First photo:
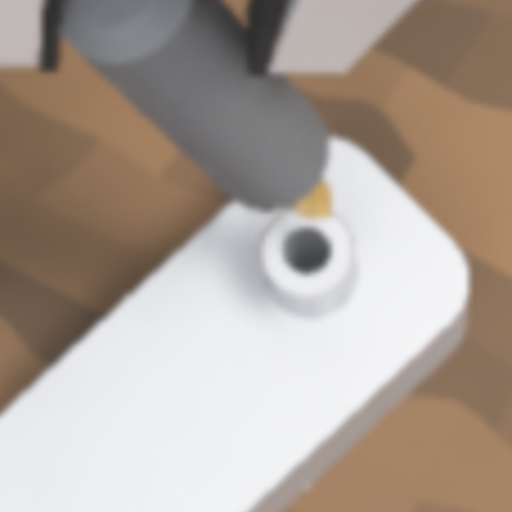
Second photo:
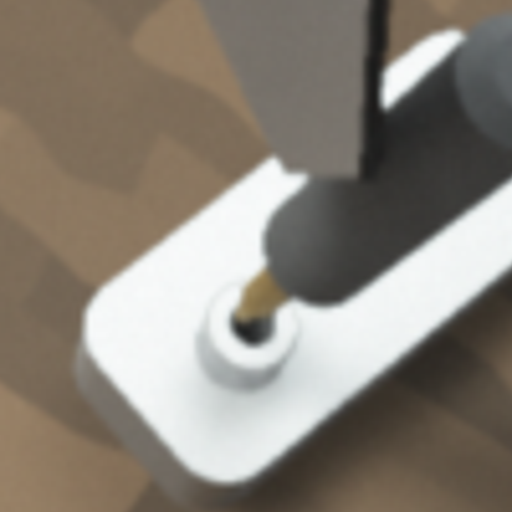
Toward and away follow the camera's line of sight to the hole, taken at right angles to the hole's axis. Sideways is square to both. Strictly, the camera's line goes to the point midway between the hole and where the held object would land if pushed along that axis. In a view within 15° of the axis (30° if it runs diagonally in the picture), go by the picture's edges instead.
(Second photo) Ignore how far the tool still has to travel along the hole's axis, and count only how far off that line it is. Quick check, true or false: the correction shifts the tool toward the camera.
False

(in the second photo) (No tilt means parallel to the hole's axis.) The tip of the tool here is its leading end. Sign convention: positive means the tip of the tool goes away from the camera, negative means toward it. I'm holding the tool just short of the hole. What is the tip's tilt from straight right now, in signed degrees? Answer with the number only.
-5

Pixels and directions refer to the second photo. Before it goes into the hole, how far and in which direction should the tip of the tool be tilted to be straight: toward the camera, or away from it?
5° away from the camera

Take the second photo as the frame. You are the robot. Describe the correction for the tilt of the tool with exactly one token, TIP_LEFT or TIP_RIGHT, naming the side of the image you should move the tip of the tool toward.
TIP_RIGHT

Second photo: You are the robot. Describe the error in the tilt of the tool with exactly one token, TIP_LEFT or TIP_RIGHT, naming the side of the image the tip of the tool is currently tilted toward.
TIP_LEFT

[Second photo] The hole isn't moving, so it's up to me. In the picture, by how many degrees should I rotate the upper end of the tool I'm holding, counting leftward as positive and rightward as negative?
10°

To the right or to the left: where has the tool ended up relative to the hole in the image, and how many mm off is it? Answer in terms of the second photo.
To the left, 1.6 mm
